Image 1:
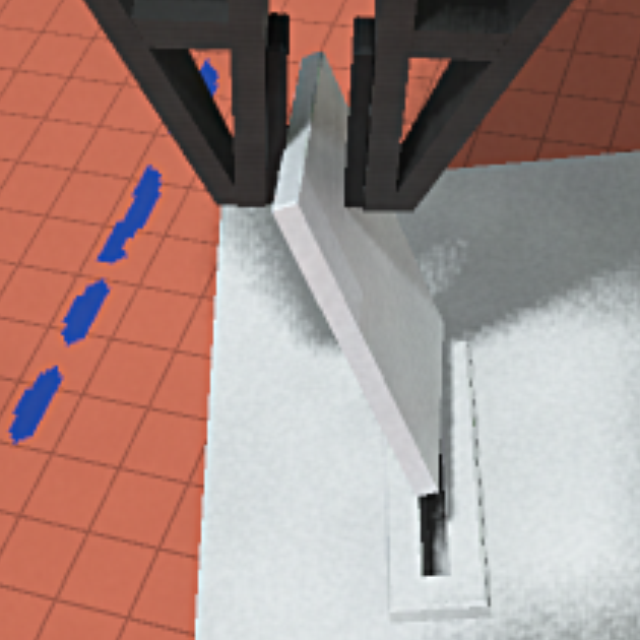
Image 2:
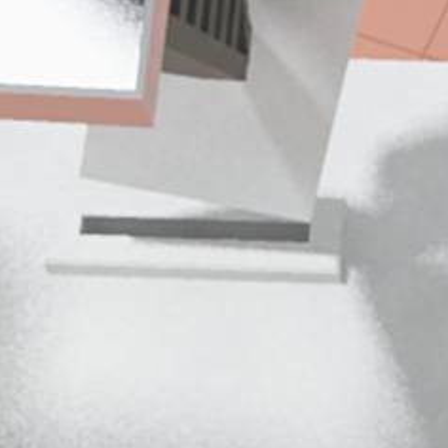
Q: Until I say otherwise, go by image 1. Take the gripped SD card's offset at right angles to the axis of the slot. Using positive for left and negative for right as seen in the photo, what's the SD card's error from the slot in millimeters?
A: -1 mm
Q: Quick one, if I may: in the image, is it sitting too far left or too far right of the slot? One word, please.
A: right
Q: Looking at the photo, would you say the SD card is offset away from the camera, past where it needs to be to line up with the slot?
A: Yes
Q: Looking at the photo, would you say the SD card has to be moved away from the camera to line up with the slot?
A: No
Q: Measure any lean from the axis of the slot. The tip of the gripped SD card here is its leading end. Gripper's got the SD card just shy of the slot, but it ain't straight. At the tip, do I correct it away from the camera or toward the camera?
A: Away
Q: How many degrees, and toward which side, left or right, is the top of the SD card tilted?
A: 13.9 degrees, left
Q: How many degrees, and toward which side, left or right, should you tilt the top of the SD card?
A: 13.9 degrees, right
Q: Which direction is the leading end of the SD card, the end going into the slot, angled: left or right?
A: right
